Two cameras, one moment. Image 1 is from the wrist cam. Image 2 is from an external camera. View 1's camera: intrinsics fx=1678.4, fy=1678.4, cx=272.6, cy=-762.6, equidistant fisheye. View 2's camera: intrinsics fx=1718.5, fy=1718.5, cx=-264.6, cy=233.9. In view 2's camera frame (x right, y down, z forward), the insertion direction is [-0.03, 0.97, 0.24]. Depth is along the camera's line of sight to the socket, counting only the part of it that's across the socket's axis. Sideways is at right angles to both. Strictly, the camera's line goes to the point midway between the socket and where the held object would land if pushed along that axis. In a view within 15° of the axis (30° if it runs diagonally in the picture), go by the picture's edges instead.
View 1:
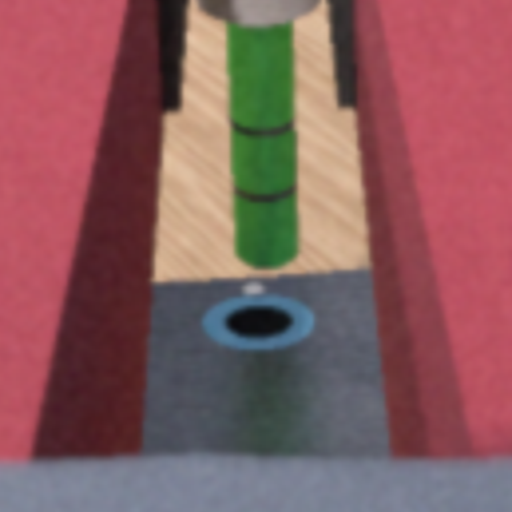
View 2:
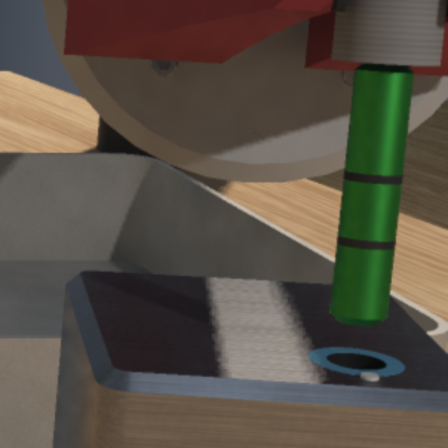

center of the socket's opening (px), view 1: [258, 322]
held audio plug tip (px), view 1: [267, 258]
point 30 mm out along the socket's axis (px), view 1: [249, 54]
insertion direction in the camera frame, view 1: [0.03, 1.00, -0.09]
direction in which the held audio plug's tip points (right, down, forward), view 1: [0.02, 1.00, 0.00]
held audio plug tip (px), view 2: [357, 322]
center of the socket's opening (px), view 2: [356, 361]
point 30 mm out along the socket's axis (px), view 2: [387, 111]
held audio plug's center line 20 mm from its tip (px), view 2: [375, 150]
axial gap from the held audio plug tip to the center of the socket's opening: 6 mm
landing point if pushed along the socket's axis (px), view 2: [351, 369]
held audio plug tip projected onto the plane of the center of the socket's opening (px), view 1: [268, 305]

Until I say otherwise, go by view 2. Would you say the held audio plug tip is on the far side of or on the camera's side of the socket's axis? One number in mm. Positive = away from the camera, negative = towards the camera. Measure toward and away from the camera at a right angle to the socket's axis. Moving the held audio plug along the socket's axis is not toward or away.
-3

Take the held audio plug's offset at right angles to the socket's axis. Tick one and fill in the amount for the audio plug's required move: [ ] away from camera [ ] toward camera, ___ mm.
Away from camera, 3 mm

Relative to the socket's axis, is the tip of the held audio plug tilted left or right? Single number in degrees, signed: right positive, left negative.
1

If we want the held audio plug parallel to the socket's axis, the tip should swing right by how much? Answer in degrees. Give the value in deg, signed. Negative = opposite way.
-1

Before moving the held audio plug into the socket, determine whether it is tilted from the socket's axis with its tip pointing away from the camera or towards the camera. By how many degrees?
5 degrees towards

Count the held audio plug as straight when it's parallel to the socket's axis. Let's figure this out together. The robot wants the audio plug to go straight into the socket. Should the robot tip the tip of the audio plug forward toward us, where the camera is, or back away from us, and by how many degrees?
Back away from us, 5 degrees.

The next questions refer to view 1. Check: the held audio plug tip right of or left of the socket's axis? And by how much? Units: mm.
1 mm right

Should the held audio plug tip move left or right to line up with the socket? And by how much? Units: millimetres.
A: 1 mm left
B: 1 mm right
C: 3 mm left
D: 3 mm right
A
